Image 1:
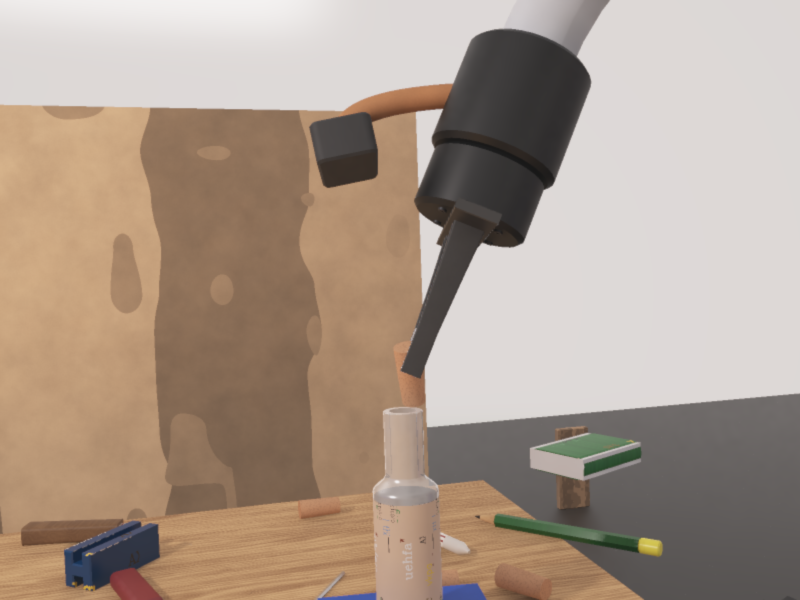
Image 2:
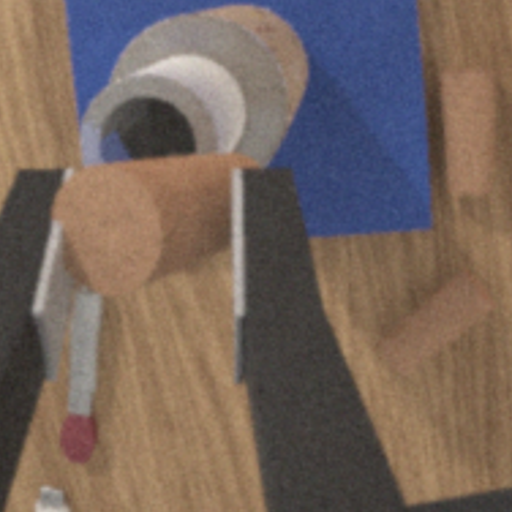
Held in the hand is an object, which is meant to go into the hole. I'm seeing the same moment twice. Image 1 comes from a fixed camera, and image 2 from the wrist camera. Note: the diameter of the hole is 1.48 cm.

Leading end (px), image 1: (414, 401)
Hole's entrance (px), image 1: (402, 410)
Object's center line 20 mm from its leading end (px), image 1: (410, 369)
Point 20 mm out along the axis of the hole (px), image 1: (401, 373)
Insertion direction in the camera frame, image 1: [0.04, 1.00, 0.04]
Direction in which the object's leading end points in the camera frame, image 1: [0.12, 0.93, 0.35]
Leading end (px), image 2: (232, 197)
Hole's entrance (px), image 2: (146, 145)
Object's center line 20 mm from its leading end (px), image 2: (164, 215)
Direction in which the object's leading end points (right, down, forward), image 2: [0.44, -0.06, 0.90]
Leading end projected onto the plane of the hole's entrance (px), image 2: (234, 193)
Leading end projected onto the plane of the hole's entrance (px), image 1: (414, 405)

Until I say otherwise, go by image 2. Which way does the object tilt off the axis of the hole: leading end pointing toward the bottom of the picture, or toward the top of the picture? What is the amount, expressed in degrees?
6° down

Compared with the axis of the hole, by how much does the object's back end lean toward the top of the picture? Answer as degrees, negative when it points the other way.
6

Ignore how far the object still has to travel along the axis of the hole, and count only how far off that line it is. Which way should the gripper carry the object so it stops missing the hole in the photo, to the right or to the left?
It should carry it to the left.

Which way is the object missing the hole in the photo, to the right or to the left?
It's missing it to the right.

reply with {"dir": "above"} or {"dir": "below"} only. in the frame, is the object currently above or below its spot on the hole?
{"dir": "below"}

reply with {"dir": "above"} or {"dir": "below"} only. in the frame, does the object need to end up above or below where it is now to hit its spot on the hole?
{"dir": "above"}

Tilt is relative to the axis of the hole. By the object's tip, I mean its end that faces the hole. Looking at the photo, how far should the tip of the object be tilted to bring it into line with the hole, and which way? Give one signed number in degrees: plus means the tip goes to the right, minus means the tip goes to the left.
-18°

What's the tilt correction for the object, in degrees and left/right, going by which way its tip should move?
18° left

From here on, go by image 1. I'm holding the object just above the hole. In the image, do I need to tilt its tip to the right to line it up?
No

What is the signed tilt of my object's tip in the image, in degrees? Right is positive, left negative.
5°

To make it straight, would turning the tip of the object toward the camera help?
Yes
